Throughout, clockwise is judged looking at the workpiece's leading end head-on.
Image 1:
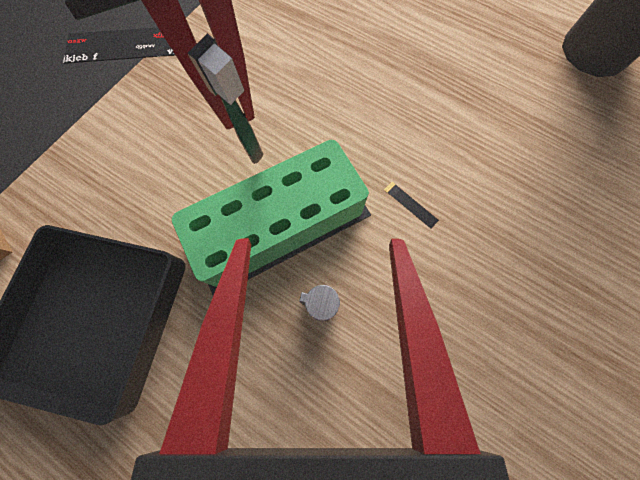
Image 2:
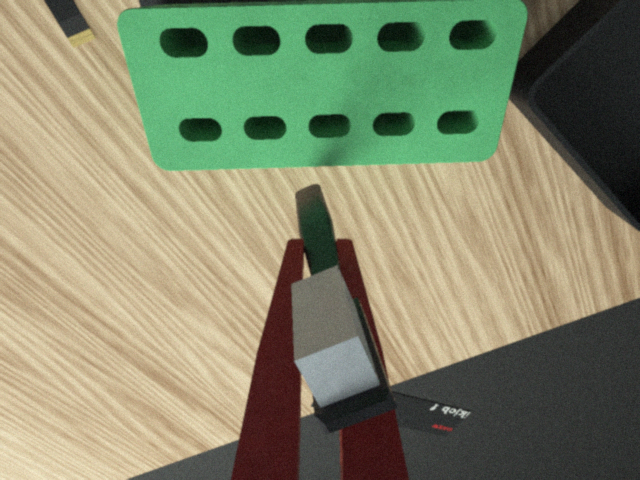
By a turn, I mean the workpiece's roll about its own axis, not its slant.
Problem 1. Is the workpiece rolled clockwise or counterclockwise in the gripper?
clockwise
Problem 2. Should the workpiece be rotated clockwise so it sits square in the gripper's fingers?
no
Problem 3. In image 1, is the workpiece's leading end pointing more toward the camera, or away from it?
away
